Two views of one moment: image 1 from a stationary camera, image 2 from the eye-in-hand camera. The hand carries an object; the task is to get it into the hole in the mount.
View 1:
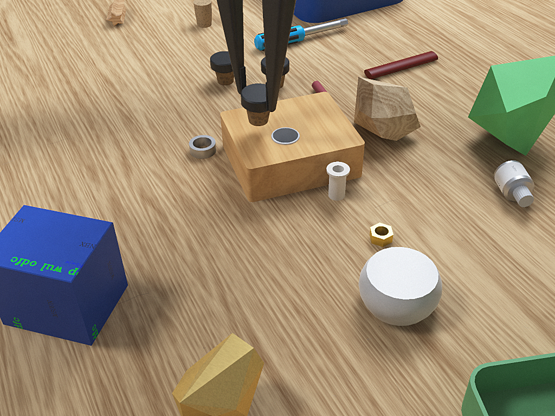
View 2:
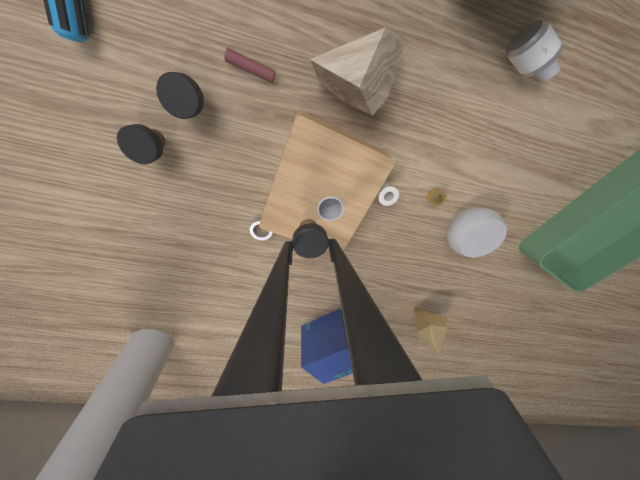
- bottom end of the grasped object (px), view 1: (258, 120)
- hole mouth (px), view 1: (285, 135)
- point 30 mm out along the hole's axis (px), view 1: (285, 104)
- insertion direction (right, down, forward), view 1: [0.01, 0.75, 0.66]
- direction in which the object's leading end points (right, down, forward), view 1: [-0.02, 0.72, 0.69]
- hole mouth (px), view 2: (330, 209)
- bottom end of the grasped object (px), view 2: (308, 227)
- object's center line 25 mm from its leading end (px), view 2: (310, 243)
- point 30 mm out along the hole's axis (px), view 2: (334, 226)
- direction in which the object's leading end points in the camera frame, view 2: [-0.11, -0.54, 0.83]
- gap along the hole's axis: 10.3 mm
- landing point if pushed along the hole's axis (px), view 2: (308, 221)
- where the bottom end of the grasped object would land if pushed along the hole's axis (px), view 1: (258, 130)
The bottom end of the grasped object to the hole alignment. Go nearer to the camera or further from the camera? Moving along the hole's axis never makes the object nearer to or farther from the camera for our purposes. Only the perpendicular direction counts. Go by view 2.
nearer
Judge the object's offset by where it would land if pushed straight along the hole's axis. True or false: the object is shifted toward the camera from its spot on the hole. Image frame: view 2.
False
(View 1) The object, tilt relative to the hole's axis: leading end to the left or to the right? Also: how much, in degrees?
left, 2.0 deg
